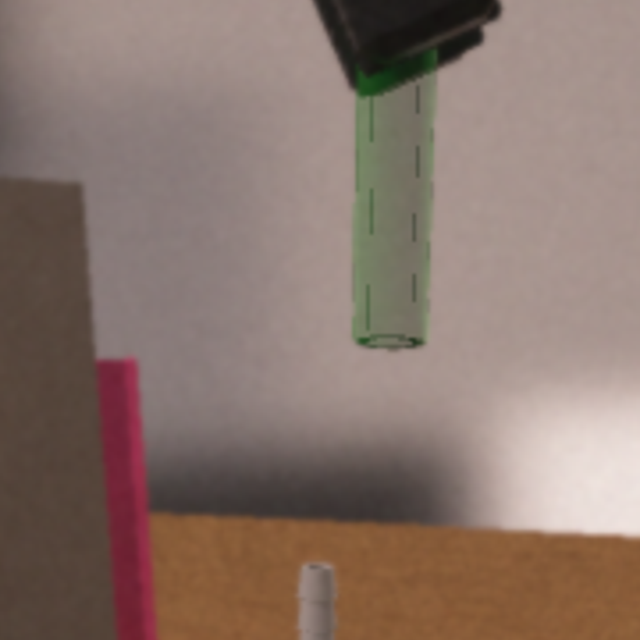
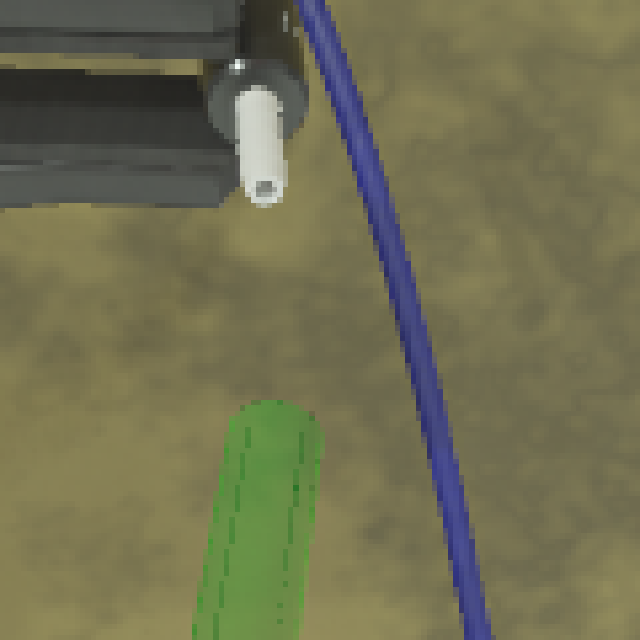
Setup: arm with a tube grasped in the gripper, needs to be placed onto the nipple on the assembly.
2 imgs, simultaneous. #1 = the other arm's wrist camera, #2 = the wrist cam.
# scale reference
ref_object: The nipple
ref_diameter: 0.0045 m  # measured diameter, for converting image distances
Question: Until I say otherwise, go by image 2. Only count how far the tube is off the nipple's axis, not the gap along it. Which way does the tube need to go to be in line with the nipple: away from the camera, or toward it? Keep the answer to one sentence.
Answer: It needs to go toward the camera.
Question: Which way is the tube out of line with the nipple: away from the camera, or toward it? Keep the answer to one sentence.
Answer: It is out of line away from the camera.
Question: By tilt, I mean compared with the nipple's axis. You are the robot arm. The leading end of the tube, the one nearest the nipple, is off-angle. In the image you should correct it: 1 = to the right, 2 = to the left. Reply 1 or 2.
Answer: 2
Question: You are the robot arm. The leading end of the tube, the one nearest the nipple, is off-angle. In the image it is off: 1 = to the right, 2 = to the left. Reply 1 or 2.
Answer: 1
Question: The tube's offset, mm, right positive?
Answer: -1.1 mm
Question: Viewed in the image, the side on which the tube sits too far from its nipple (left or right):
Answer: Left
